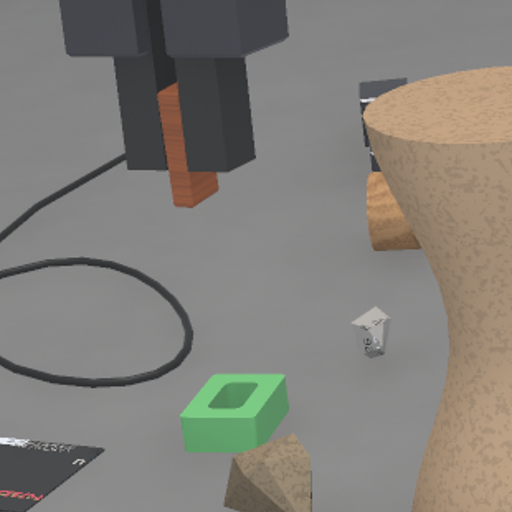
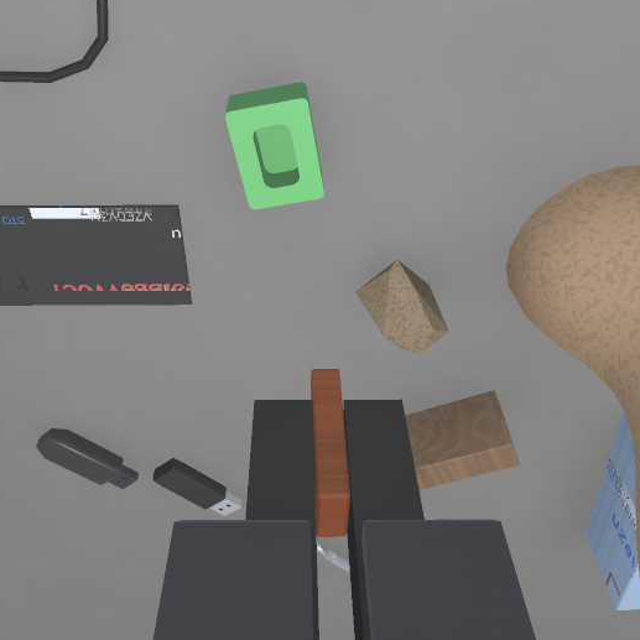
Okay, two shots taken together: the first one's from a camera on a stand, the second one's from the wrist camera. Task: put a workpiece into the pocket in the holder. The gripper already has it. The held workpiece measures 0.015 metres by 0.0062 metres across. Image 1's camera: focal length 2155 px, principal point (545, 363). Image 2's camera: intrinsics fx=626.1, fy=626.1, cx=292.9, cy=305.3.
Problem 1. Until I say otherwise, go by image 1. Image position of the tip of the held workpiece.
(196, 199)
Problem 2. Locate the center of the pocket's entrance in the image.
(233, 395)
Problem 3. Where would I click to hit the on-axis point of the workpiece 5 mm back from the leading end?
(194, 181)
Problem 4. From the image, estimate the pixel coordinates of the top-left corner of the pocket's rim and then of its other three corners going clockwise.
(226, 382), (260, 382), (240, 408), (205, 408)
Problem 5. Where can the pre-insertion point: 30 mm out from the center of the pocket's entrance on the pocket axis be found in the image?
(219, 300)
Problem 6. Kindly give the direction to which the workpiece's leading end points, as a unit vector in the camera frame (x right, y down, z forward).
[0.08, 0.92, 0.38]
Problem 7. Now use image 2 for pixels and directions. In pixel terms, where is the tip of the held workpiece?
(324, 389)
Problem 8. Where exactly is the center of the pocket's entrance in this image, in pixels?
(276, 157)
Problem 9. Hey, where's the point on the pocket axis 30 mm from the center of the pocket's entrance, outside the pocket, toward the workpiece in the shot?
(275, 214)
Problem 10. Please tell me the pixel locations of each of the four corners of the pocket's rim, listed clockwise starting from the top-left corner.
(250, 129), (288, 122), (301, 183), (265, 189)
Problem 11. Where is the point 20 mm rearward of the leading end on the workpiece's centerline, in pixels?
(329, 464)
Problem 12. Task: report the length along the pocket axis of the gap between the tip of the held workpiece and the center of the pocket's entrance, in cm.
6.86 cm
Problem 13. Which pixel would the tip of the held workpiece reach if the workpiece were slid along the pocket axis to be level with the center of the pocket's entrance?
(313, 221)
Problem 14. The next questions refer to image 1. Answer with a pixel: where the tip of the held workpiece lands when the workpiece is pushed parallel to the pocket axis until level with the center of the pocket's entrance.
(230, 428)
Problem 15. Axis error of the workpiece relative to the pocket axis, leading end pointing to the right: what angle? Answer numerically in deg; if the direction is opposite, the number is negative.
0
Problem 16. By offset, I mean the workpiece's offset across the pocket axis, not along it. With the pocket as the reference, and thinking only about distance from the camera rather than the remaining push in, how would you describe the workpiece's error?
Closer to the camera than the target
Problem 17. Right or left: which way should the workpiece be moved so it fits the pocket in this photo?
right
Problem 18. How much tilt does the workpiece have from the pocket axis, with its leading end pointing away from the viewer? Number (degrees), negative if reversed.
0
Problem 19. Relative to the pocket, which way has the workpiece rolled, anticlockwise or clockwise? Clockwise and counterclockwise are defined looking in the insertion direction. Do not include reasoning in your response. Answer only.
clockwise
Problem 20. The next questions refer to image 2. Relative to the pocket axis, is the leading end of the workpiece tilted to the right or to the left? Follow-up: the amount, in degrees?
0°
